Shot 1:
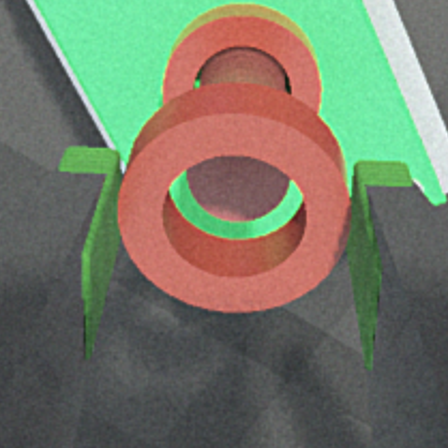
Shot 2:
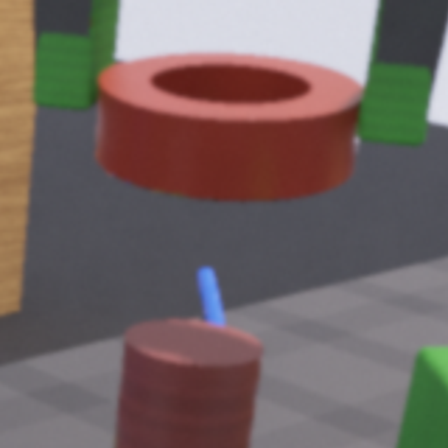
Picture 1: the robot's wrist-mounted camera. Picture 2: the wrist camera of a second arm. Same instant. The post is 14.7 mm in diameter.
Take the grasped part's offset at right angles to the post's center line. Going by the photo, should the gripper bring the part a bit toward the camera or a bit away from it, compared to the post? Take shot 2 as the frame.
A bit toward the camera, 7.0 mm.

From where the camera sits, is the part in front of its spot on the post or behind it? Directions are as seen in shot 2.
behind

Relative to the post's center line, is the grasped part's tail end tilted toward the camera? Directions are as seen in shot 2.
Yes

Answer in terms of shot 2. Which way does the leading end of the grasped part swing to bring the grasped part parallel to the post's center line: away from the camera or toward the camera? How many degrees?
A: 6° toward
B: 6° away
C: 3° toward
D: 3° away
A
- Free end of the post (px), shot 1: (239, 175)
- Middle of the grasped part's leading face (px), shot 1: (236, 181)
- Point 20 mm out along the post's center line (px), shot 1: (236, 240)
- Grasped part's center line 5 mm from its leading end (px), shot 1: (235, 203)
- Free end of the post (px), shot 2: (193, 341)
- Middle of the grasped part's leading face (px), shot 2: (222, 161)
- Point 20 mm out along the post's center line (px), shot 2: (216, 156)
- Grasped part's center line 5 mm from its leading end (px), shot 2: (226, 115)
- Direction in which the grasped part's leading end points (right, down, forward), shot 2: [0.01, 0.89, 0.45]
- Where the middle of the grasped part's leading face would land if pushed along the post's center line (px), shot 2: (202, 322)
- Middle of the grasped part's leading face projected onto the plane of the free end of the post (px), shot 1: (239, 128)
